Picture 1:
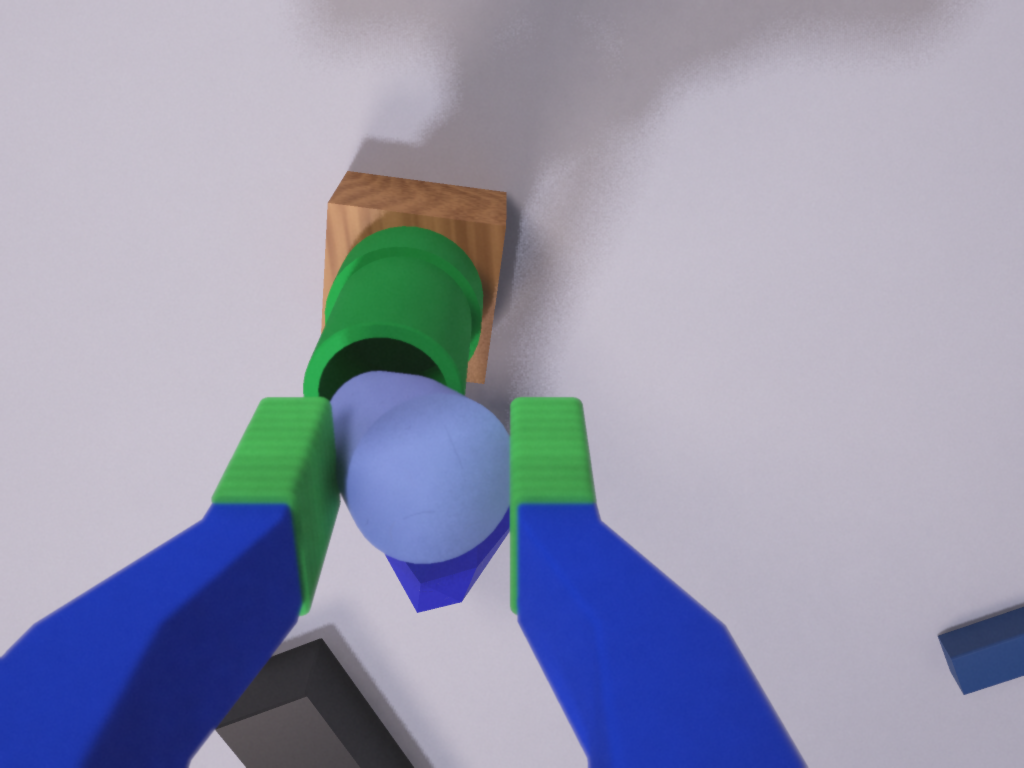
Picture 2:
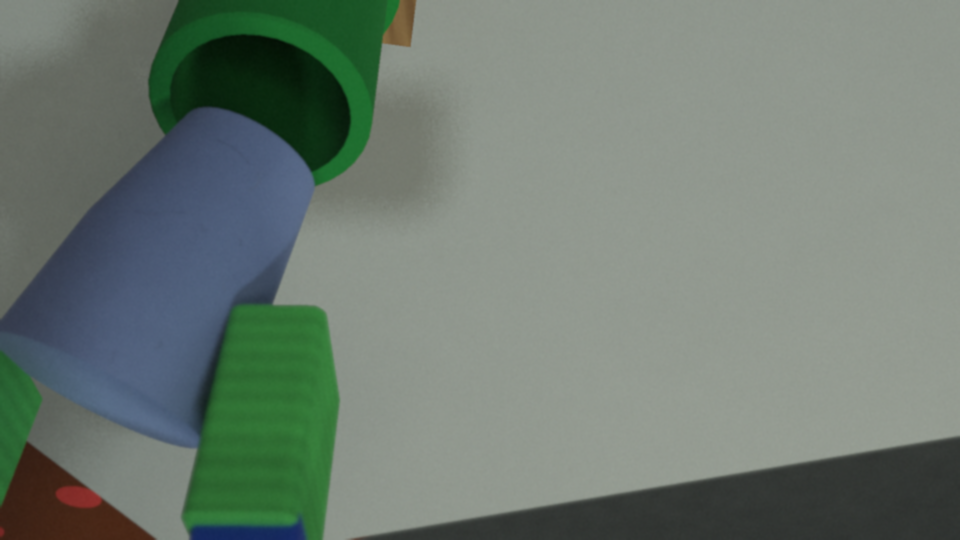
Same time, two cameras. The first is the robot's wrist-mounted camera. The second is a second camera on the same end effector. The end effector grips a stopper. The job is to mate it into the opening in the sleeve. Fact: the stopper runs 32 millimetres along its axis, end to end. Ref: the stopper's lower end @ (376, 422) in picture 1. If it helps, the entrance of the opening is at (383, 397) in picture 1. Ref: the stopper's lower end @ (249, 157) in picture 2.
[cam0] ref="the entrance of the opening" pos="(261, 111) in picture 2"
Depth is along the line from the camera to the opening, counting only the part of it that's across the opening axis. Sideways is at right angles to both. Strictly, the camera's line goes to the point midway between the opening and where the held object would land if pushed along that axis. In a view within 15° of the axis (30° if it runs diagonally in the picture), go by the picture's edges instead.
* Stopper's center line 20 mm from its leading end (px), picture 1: (409, 454)
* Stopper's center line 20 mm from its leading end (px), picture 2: (161, 295)
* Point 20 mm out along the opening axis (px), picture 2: (232, 221)
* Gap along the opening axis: 9.0 mm
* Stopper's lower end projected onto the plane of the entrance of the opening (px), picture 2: (261, 111)
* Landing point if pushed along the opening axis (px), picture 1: (383, 396)

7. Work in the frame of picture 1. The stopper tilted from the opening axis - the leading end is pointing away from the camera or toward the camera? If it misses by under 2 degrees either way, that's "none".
Away

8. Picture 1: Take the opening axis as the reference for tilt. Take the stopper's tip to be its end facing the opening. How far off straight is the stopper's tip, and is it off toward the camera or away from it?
19°, away from the camera

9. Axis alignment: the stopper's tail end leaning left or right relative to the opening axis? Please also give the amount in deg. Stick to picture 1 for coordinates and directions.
17 degrees right

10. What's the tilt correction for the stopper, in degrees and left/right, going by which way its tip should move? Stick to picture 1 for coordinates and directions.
17° right

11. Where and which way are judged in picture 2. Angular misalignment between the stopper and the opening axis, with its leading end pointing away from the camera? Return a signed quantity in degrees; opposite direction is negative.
-20

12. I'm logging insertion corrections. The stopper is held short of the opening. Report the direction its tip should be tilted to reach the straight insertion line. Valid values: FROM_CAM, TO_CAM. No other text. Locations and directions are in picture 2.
FROM_CAM
